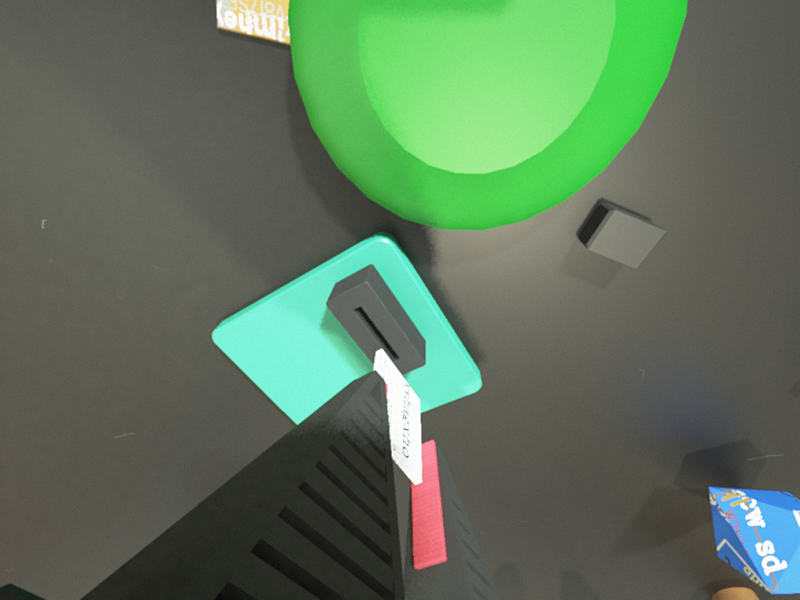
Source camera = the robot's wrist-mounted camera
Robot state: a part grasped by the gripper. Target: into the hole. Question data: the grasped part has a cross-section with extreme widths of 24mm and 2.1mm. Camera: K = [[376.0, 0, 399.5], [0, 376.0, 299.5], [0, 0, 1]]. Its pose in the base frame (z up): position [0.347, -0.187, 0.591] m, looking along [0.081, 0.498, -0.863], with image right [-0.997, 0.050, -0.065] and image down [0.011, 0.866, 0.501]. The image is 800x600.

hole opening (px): (377, 335)
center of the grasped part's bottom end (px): (398, 376)
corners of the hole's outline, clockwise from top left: (353, 310), (360, 306), (400, 359), (392, 362)
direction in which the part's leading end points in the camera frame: [0.03, -0.45, 0.89]
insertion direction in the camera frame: [0.06, -0.50, 0.86]
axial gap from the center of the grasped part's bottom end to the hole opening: 10.6 mm
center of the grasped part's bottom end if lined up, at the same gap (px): (373, 355)

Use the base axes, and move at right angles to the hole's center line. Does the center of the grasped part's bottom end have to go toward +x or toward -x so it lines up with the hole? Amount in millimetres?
7.6 mm +x

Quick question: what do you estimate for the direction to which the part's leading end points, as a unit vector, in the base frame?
[0.04, 0.05, -1.00]

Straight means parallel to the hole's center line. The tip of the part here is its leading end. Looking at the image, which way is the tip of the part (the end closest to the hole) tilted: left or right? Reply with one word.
left

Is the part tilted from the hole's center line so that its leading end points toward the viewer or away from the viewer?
away

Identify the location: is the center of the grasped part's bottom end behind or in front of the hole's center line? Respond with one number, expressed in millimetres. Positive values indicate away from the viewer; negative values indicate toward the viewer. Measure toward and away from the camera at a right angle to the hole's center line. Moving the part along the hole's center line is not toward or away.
7.3

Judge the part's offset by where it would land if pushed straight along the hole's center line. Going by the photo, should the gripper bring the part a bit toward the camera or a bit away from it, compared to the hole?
A bit toward the camera, 7.3 mm.

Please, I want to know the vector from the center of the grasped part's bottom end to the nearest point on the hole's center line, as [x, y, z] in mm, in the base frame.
[7.6, -8.8, 0.0]

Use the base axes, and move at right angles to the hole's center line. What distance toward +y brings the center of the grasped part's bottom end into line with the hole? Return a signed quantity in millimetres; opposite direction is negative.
-8.8
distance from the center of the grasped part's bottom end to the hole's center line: 11.6 mm
